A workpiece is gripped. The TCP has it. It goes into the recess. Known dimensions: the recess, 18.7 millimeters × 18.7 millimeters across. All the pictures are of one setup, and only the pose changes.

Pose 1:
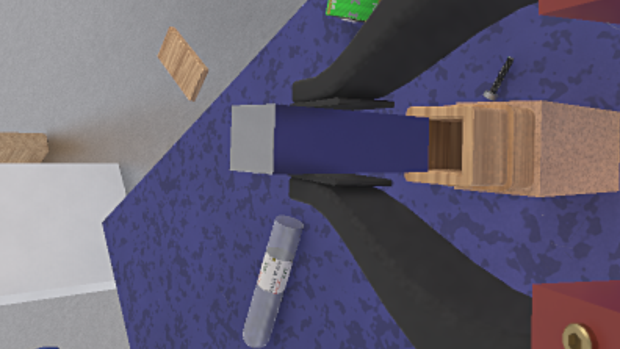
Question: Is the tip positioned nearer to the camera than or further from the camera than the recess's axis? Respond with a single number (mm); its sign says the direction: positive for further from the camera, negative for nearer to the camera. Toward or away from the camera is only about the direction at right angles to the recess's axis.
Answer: 0.0
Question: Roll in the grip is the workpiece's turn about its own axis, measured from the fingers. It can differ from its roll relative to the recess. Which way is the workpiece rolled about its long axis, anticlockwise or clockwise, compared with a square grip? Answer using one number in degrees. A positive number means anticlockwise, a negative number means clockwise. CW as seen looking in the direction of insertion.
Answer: 0
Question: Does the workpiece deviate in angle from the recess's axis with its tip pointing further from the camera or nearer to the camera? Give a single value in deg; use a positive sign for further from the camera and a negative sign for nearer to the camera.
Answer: 0
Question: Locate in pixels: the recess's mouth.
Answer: (437, 145)

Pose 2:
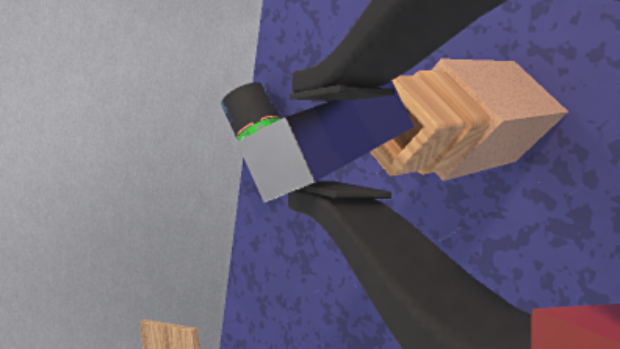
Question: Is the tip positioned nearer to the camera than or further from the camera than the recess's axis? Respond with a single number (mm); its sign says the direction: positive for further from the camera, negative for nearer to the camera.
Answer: -6.0
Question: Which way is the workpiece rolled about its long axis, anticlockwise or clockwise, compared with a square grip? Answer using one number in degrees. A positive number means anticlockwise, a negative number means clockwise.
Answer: 23
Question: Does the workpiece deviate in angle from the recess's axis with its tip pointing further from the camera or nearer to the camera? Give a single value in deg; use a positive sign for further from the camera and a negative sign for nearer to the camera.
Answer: 8
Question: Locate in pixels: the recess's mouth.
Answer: (390, 126)

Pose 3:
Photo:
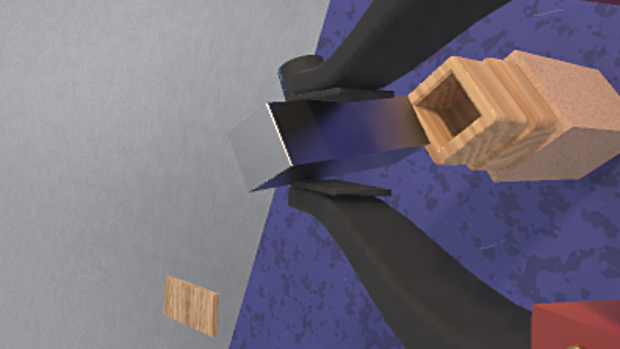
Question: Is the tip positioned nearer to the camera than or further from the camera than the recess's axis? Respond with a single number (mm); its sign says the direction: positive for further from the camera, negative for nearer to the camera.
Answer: 9.4
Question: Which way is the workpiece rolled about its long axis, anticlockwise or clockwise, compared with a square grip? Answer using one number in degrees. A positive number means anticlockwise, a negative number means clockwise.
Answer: 27
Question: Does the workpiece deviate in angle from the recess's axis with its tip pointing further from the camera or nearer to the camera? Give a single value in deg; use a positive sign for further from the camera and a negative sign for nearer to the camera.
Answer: 5
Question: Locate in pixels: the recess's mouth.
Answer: (444, 110)

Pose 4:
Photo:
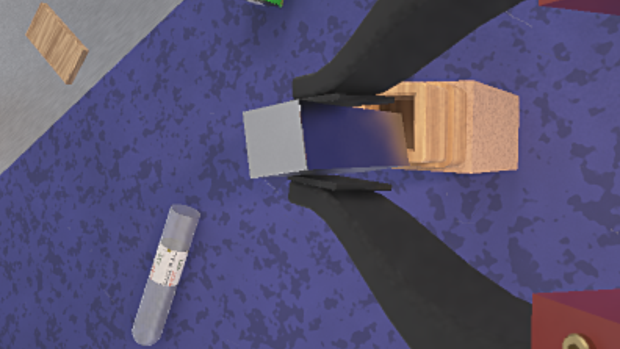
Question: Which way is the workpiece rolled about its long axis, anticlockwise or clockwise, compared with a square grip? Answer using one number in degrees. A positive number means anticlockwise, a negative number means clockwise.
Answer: 11
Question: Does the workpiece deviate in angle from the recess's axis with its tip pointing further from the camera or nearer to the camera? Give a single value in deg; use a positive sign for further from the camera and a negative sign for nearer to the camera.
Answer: 0
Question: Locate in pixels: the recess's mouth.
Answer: (387, 121)

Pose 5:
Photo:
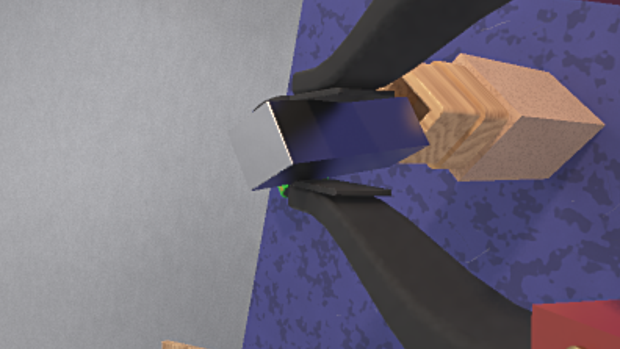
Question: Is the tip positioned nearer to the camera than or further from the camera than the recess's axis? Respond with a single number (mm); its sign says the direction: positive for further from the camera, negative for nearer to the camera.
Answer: -6.7
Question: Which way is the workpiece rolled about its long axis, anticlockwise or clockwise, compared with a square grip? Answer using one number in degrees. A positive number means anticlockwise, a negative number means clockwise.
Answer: 28
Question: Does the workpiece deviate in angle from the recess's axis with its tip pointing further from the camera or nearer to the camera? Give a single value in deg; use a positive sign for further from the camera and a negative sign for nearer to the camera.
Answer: 5
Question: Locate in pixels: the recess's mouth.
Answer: (397, 111)
